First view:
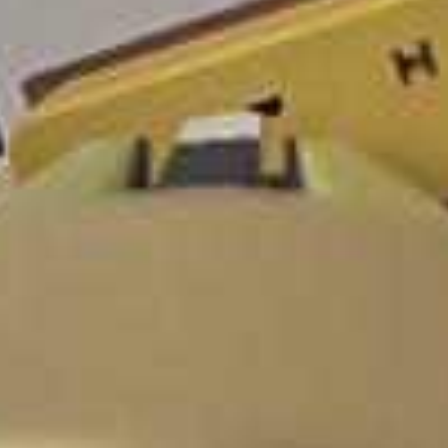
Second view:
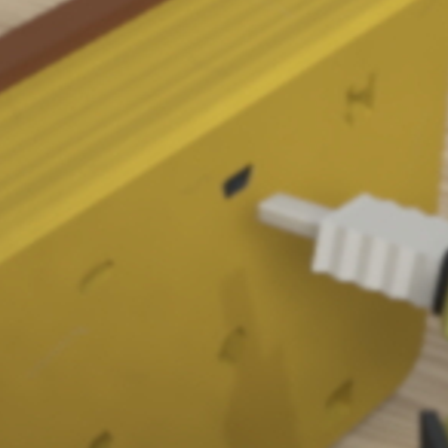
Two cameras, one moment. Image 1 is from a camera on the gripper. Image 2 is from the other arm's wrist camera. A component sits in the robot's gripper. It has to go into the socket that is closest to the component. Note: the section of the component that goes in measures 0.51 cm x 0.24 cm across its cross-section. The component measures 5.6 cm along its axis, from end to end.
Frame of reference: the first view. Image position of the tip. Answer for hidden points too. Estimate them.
(231,120)
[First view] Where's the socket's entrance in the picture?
(268,109)
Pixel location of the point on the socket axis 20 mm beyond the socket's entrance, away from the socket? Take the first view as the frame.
(240,151)
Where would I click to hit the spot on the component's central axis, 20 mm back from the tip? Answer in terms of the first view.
(219,159)
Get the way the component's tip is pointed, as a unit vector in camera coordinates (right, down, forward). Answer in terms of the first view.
[0.09, -0.20, 0.98]
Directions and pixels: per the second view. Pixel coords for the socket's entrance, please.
(237,182)
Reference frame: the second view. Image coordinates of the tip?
(267,207)
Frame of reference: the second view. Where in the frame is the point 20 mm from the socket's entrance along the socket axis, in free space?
(378,246)
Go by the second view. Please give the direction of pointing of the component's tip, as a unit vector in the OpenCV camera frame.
[-0.86, -0.30, 0.41]
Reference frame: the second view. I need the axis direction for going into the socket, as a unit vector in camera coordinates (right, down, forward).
[-0.77, -0.37, 0.52]
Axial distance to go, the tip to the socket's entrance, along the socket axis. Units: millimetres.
7 mm
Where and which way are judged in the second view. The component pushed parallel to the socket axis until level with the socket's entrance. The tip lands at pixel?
(216,184)
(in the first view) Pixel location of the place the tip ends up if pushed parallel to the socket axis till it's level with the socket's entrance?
(241,106)
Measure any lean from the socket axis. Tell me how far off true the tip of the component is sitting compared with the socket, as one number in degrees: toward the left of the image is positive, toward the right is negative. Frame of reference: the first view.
8°
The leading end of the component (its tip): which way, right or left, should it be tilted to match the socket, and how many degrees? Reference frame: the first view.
Right, 8°
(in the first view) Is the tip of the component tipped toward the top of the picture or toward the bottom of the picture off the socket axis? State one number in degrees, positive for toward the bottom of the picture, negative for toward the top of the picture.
+3
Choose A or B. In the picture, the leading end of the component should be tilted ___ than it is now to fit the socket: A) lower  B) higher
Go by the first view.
B
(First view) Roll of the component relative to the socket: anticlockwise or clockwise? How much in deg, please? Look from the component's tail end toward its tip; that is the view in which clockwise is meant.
Hard to tell from this view: somewhere between 33 deg clockwise and 4 deg clockwise. A closer look or another angle would help.
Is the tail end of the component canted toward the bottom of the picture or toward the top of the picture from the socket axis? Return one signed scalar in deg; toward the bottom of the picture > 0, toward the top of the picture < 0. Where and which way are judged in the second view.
-6
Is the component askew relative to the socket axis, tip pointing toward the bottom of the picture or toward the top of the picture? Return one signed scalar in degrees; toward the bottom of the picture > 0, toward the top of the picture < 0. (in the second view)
+6
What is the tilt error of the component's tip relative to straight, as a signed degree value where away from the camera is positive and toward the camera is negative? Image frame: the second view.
-7°
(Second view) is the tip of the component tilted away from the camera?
no
